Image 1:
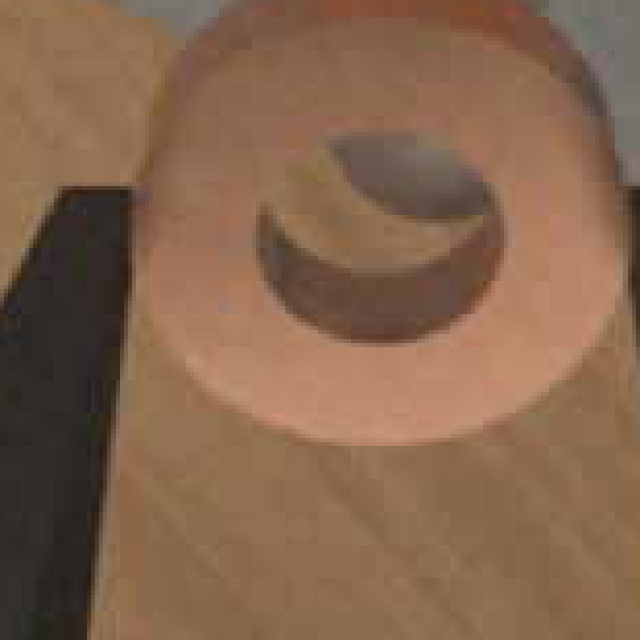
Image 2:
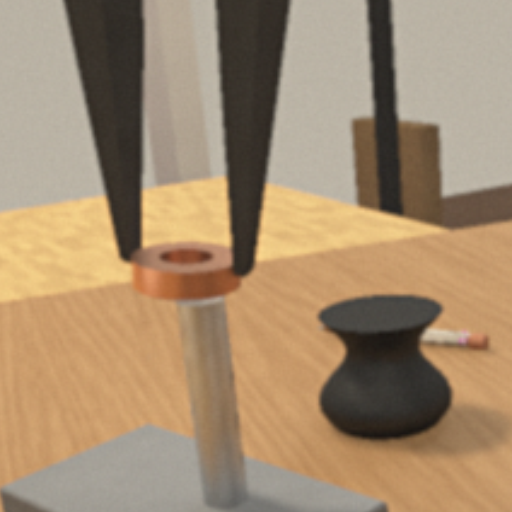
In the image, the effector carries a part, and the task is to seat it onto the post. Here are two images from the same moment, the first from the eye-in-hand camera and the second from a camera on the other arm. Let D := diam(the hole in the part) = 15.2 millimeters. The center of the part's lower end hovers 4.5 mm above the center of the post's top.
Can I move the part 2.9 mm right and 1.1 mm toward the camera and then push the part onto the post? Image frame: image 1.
No. Tilt the part's rear end 7 deg left, pivoting on its leading end. Then make that move, and slide it straight on.

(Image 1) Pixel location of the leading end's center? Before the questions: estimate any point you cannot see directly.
(379, 172)

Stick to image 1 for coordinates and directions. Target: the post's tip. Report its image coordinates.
(432, 131)

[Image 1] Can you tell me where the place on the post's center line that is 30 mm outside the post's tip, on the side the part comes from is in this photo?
(386, 406)

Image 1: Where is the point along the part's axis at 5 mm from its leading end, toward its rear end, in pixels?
(379, 214)

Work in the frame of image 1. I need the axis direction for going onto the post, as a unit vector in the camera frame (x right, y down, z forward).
[0.11, -0.40, 0.91]

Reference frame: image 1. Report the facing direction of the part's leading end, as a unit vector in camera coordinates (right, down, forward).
[0.00, -0.41, 0.91]

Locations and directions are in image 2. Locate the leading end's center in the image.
(187, 283)

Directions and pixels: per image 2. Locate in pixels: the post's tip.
(199, 298)

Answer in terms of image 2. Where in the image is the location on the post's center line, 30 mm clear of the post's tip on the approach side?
(186, 192)

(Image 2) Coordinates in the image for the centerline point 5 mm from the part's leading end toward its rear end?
(186, 266)

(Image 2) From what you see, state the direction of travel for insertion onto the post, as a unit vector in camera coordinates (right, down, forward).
[0.08, 0.93, 0.36]

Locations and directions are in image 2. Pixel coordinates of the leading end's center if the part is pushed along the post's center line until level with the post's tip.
(189, 299)

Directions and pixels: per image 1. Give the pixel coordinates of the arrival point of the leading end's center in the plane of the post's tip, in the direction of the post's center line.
(386, 137)
